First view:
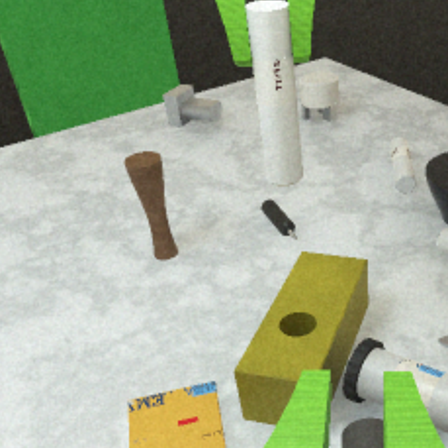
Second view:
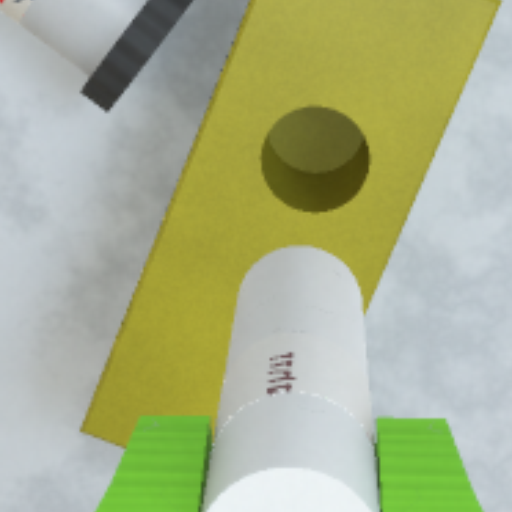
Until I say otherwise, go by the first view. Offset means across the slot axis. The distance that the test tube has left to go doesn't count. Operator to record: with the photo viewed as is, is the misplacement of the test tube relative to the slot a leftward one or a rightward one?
Rightward
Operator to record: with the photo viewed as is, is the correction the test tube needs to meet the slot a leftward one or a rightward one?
Leftward
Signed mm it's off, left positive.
-1.7 mm
